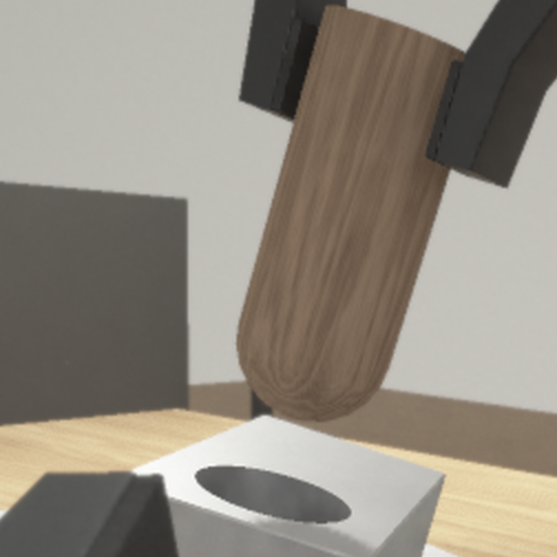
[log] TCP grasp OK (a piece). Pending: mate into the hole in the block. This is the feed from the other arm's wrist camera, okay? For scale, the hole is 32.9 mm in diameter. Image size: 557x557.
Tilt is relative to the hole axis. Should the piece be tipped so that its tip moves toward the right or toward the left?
Its tip should move toward the right.
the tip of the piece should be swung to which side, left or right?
right
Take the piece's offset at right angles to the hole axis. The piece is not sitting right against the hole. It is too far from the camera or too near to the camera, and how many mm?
Too far from the camera, by 2.8 mm.
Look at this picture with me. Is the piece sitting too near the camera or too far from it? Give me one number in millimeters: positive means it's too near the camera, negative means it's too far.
-2.8 mm
